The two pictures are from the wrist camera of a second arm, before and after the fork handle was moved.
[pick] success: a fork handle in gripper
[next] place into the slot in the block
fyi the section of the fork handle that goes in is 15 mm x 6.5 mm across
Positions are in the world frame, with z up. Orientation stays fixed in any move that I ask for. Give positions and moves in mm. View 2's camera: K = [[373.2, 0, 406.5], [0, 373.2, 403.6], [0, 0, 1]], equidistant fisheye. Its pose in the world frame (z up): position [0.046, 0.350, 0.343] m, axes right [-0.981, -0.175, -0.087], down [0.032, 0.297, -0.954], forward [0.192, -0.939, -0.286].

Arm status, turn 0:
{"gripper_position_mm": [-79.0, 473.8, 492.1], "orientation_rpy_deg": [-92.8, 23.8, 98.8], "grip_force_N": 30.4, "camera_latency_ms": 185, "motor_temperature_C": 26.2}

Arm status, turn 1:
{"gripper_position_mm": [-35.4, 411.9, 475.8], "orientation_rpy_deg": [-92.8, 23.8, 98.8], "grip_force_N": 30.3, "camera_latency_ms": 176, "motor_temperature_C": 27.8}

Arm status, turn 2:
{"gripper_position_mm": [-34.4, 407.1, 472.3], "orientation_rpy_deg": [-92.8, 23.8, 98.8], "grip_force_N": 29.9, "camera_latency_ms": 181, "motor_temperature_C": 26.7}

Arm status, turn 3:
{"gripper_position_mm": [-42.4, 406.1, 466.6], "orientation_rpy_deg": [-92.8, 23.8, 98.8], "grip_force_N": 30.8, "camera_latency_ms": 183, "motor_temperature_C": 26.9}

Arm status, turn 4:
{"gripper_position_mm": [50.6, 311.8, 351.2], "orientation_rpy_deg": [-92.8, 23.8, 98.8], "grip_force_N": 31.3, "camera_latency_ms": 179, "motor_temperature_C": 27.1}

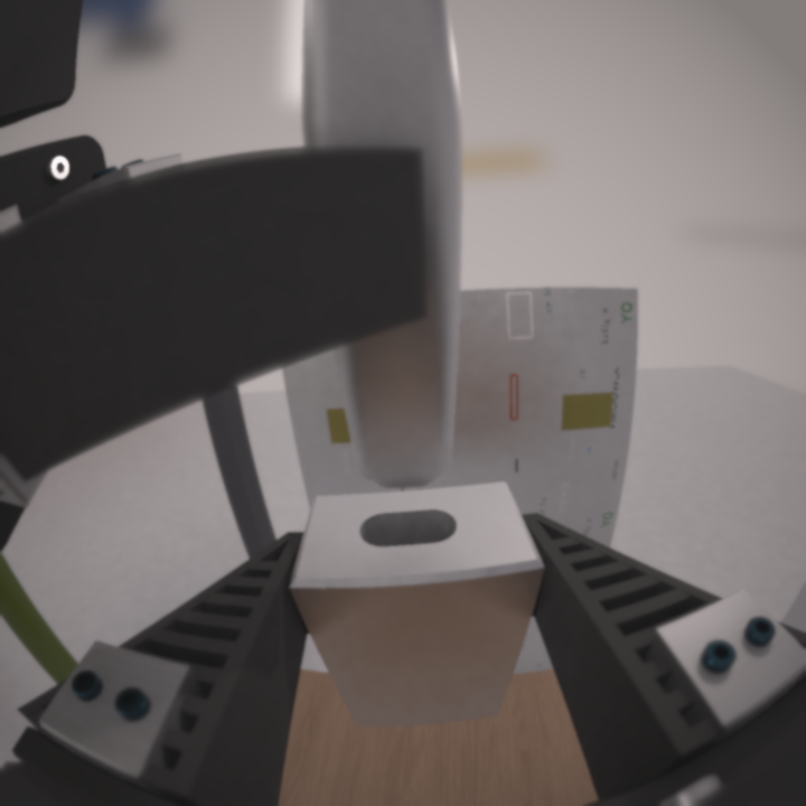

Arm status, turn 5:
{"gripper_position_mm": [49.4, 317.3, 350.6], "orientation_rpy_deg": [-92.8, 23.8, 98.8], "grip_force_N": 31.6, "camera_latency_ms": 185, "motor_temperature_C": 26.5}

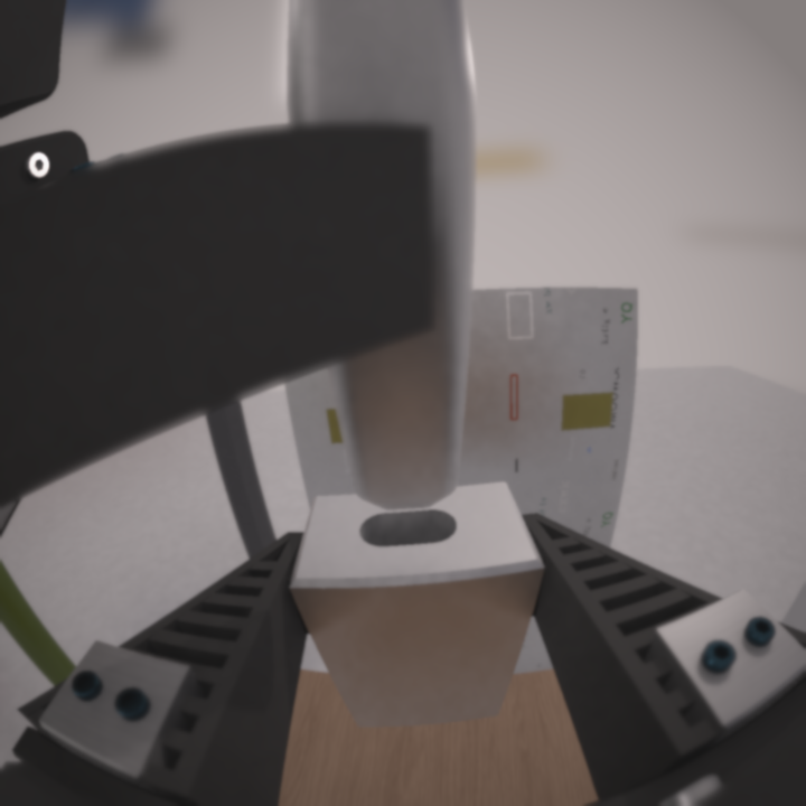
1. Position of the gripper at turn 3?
[-42.4, 406.1, 466.6]
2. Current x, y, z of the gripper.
[49.4, 317.3, 350.6]
